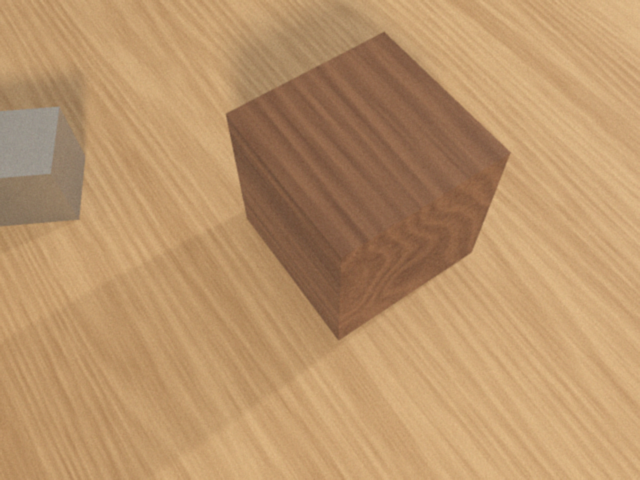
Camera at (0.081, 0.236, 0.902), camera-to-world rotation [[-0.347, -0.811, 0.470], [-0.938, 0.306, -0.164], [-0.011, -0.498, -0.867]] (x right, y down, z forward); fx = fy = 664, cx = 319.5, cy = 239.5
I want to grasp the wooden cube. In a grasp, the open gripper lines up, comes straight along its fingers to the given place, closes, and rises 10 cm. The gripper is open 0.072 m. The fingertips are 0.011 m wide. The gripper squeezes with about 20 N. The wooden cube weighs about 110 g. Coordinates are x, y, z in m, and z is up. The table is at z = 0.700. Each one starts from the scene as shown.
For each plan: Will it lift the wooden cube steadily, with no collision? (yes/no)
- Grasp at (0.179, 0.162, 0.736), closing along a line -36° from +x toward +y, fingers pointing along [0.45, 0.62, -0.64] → no
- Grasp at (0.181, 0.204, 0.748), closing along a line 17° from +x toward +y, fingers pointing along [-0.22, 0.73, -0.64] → yes
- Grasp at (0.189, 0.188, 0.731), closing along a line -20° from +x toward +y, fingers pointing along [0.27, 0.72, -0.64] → no
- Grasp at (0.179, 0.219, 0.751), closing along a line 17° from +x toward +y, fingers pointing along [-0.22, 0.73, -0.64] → yes
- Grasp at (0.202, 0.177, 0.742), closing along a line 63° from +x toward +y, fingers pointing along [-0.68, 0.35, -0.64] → no
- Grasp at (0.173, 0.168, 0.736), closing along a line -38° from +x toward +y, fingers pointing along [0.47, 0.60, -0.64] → no
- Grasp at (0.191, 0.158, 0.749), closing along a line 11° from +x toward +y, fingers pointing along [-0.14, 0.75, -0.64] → yes
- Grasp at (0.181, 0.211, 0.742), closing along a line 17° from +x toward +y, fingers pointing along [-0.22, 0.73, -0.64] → yes
